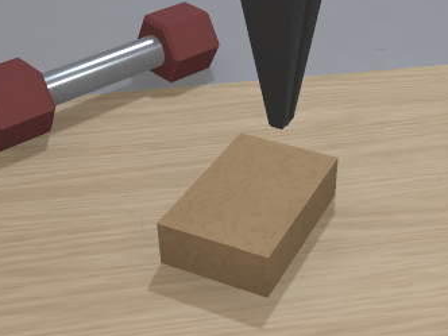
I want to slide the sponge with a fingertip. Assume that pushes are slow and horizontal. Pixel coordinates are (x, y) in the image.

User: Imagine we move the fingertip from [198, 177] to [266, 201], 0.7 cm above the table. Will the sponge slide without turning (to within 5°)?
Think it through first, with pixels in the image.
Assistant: In the image, it goes mostly right.
The center of mass is at [252, 208]. Projected to the push's height, it's at [253, 218].
The push's line passes above the center of mass.
Pushing right, above the center of mass, turns it clockwise.
Answer: No
